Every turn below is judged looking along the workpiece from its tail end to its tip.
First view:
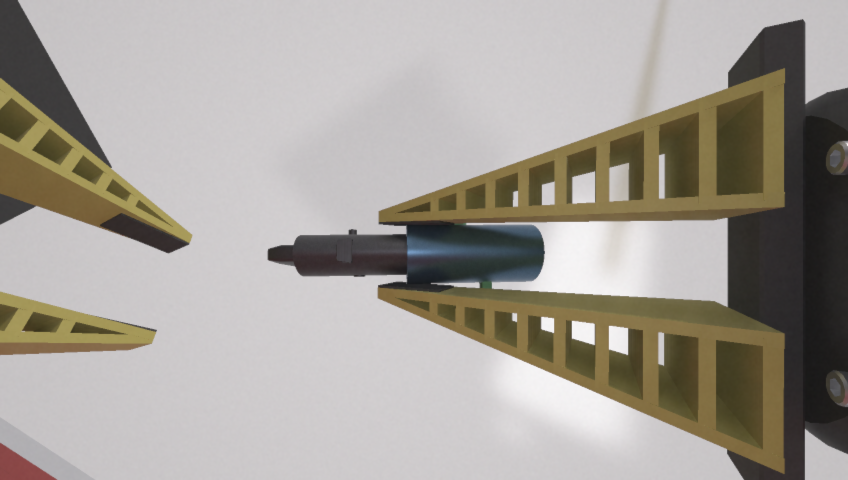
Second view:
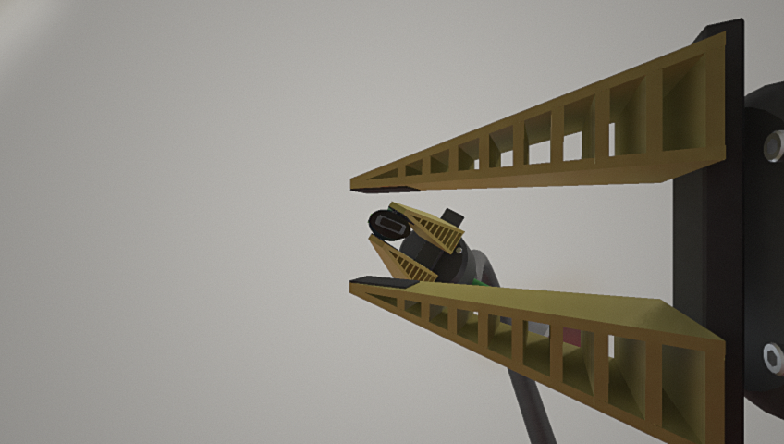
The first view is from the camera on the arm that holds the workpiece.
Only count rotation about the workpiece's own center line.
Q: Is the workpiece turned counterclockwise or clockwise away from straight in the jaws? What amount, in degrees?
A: 10 degrees clockwise

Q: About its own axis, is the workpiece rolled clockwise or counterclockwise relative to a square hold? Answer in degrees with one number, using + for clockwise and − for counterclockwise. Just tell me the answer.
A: 10

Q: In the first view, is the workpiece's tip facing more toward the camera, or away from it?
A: Away
